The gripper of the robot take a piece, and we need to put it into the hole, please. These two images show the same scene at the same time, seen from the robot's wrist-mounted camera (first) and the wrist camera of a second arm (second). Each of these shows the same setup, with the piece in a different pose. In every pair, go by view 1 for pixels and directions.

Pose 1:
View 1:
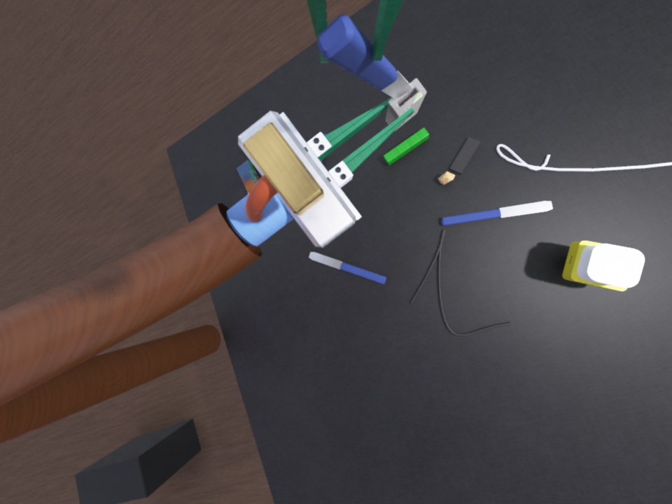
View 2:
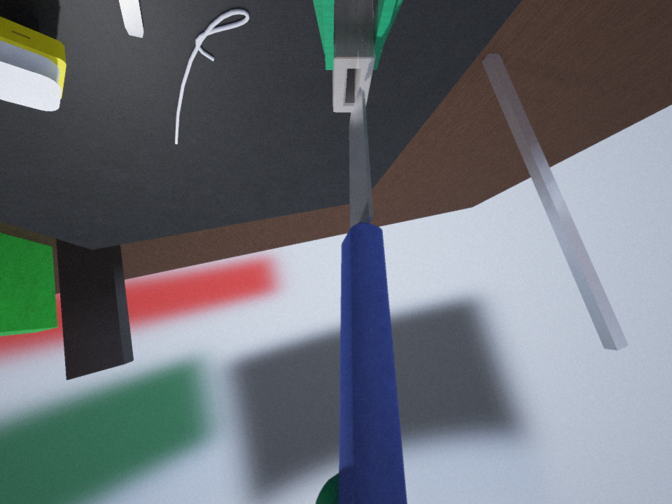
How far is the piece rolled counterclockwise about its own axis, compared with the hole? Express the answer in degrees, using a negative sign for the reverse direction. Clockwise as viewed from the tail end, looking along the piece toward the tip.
-14
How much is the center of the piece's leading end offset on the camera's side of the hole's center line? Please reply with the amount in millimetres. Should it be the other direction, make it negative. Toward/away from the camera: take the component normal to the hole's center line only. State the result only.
1.6
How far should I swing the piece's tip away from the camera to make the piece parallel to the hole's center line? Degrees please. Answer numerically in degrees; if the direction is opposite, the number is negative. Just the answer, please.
-18
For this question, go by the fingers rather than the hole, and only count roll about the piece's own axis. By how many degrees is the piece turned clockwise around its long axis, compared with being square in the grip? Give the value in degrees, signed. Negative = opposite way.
-26
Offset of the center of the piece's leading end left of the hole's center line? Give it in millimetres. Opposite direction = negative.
3.2
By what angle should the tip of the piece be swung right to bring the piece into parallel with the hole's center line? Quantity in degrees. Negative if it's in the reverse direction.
-11

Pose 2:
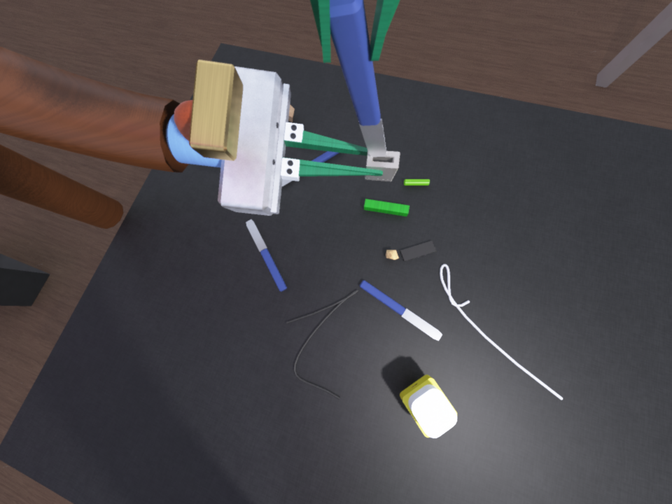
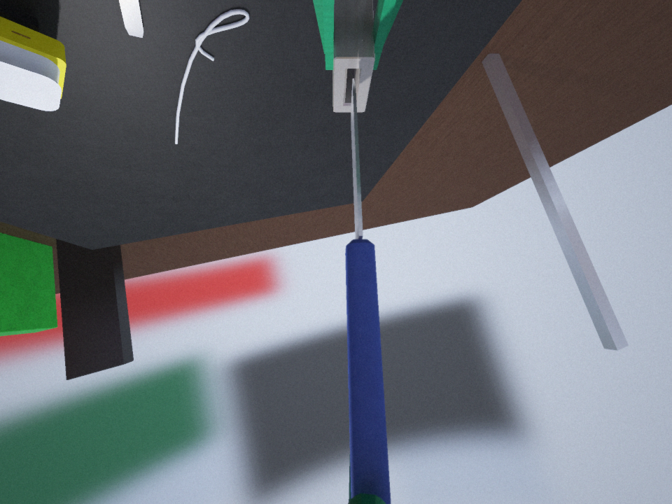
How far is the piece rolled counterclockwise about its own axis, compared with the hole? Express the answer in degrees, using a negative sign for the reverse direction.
2
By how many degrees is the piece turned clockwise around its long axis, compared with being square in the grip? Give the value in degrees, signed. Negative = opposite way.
6
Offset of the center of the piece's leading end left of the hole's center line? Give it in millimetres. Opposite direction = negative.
4.8
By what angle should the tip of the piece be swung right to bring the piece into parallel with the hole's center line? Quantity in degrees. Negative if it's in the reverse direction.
-9

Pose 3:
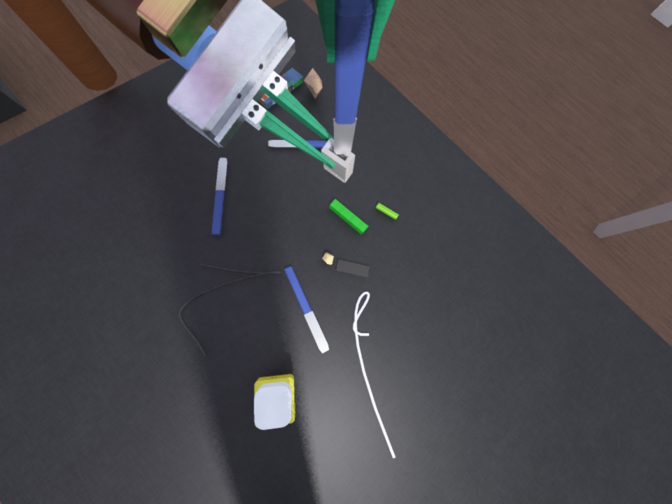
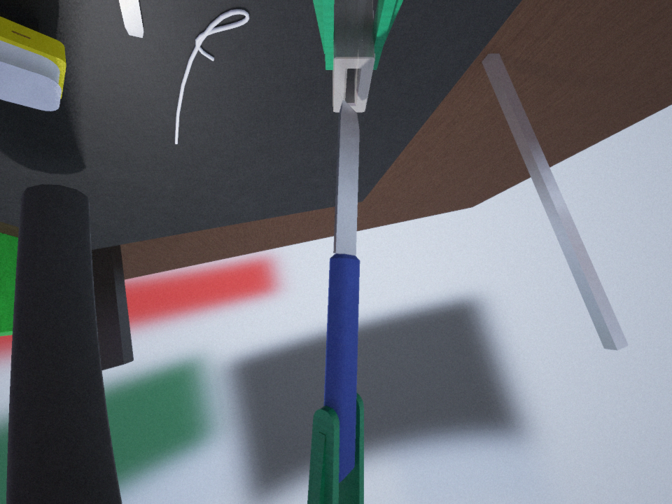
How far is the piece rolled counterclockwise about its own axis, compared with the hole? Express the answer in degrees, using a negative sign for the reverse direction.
37
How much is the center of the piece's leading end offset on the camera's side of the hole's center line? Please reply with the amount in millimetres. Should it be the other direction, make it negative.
3.2
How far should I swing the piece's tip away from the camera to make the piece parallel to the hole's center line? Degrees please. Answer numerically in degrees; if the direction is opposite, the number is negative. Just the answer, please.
-3
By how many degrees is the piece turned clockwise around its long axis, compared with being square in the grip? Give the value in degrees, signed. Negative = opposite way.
1
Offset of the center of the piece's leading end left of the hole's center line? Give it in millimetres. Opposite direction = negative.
-4.1
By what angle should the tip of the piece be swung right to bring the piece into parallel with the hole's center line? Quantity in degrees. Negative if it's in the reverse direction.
1

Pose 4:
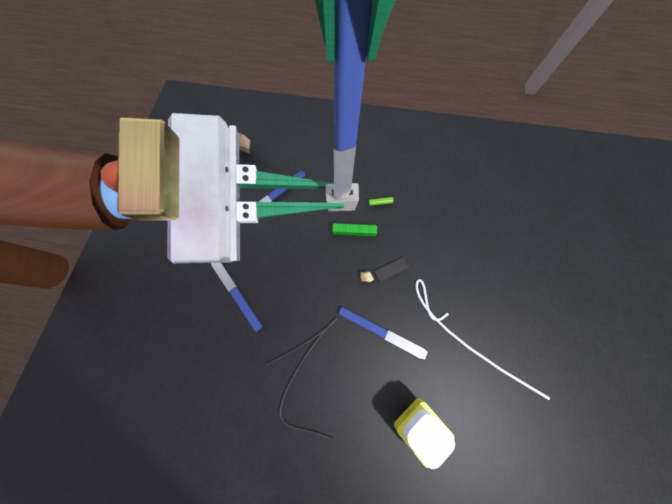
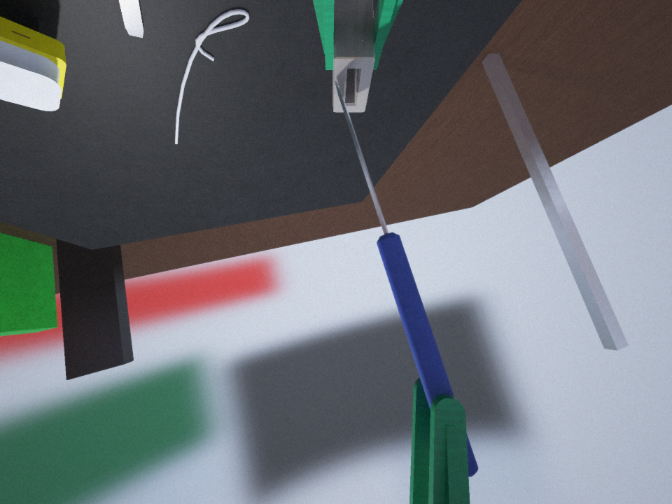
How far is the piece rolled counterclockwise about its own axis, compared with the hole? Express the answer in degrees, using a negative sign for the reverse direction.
18
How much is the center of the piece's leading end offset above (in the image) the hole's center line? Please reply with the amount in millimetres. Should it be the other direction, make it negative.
-5.6
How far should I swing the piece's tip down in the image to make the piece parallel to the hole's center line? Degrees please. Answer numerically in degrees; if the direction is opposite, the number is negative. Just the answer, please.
-16
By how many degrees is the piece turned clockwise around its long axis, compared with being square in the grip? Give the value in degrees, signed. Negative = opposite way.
-18
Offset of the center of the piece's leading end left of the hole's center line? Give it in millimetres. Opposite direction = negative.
0.3
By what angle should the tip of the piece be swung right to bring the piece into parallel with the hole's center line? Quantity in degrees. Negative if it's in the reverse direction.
0

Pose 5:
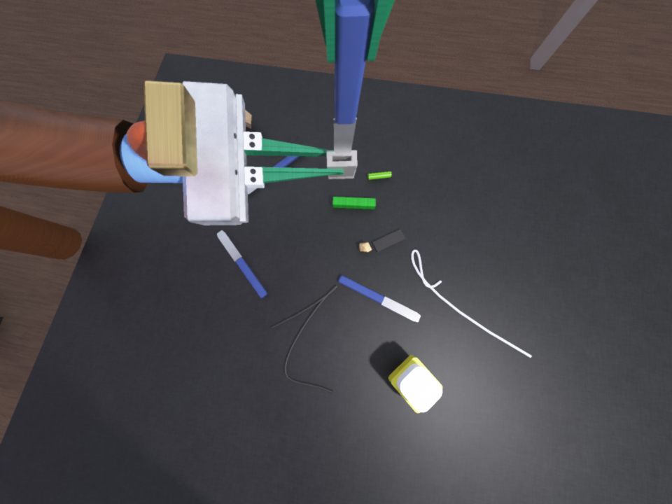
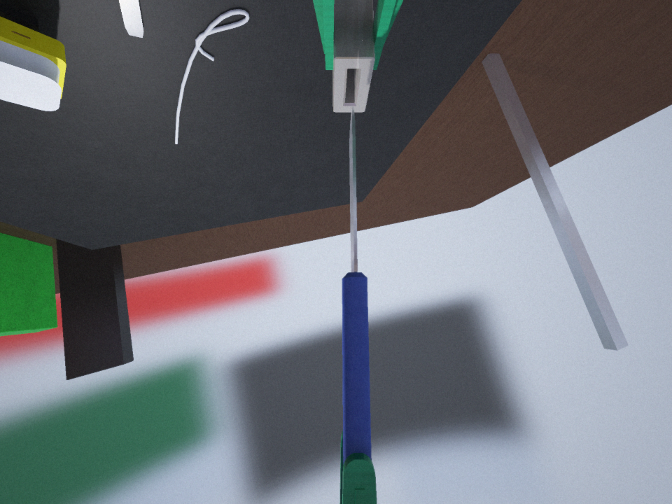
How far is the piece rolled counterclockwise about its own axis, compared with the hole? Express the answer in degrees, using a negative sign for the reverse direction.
0
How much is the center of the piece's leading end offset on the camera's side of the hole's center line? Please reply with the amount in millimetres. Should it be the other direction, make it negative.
0.0
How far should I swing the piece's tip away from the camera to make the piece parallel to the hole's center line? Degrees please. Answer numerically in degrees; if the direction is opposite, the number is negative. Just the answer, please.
0
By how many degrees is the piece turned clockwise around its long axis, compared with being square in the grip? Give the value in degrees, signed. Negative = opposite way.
0
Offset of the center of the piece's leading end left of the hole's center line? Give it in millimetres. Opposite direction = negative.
0.0
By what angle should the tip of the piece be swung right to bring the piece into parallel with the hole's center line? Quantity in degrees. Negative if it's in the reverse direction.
0
